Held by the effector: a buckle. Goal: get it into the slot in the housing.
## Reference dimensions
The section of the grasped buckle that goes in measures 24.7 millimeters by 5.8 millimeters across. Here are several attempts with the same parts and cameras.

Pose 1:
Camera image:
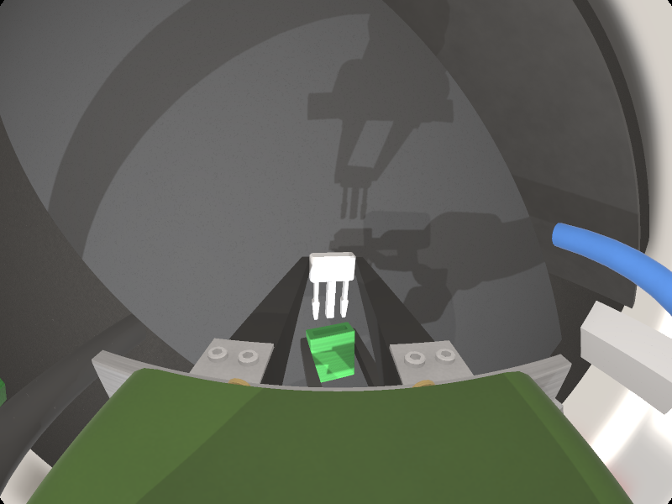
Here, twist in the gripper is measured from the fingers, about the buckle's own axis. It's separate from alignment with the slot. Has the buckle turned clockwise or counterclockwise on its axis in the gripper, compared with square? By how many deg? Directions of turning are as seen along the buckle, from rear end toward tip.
counterclockwise, 12.6°
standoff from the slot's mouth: 12.3 mm

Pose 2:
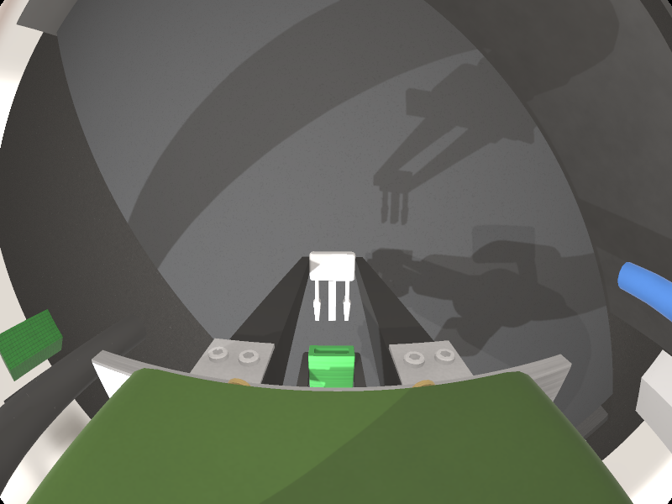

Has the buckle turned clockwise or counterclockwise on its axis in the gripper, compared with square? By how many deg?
0.0°
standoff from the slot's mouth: 27.1 mm

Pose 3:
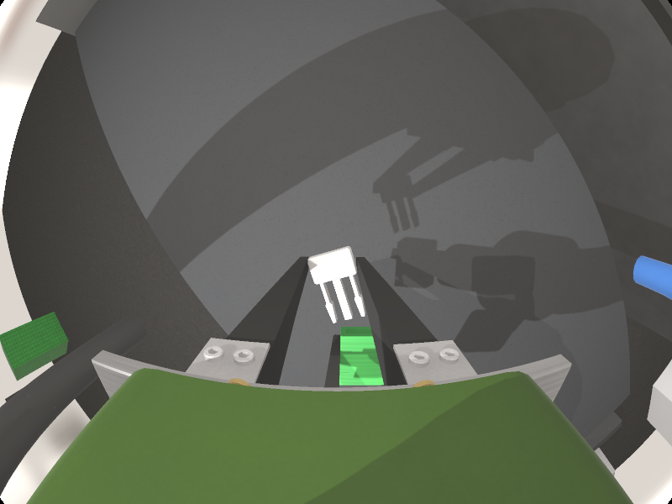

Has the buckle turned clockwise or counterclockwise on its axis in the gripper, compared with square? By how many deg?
clockwise, 9.0°
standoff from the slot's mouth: 10.1 mm

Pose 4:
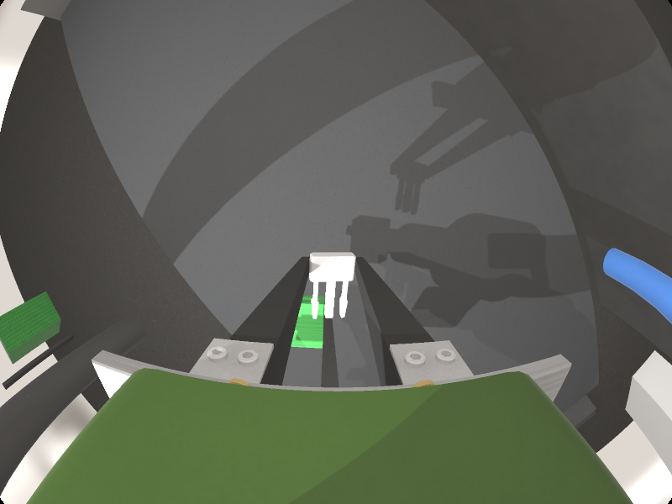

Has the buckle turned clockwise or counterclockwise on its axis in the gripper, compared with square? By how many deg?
counterclockwise, 11.8°
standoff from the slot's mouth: 0.6 mm
